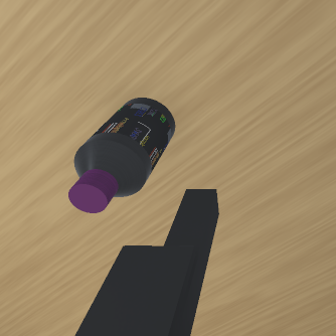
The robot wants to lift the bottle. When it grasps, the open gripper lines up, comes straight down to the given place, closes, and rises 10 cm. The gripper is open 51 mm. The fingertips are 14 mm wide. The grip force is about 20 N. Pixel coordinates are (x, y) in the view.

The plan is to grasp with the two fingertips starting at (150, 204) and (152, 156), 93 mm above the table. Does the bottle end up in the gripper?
No.
